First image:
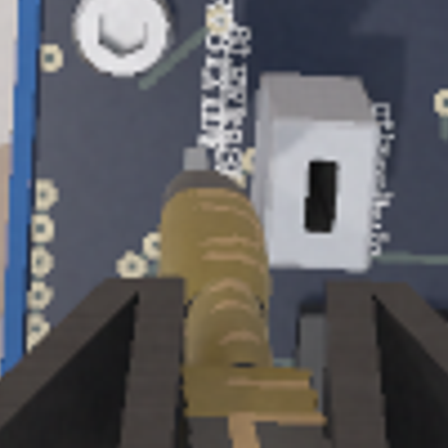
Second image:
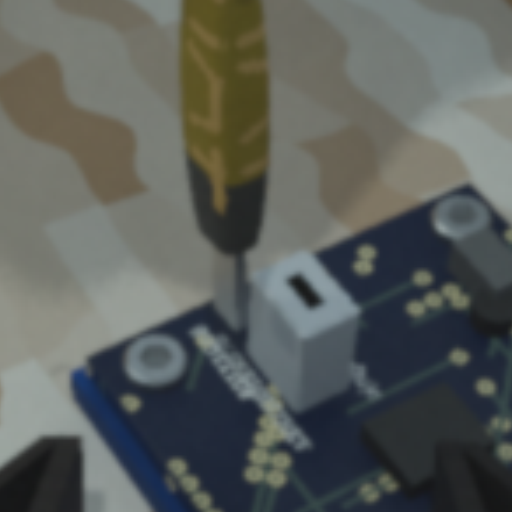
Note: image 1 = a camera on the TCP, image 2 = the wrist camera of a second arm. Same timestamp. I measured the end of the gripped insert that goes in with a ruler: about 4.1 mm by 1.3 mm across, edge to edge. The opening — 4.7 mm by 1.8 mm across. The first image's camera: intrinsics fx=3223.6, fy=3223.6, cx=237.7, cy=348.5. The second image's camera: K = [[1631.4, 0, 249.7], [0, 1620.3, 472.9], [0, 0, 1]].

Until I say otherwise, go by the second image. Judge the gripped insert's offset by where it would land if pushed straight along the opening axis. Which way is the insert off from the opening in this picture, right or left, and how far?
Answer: Left, 7.2 mm
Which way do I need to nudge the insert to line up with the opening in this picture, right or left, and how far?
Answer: Right, 7.2 mm
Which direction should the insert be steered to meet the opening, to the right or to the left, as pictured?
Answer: It should be steered to the right.
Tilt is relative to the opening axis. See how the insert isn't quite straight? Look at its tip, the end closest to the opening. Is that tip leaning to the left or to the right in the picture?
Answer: Right
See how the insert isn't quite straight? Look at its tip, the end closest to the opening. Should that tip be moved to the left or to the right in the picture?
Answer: Left
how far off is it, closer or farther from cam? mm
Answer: closer, 4.1 mm
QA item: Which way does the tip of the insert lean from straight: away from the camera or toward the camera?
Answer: The tip leans 2° toward the camera.
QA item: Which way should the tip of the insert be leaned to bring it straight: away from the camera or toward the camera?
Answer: The tip should be leaned 2° away from the camera.
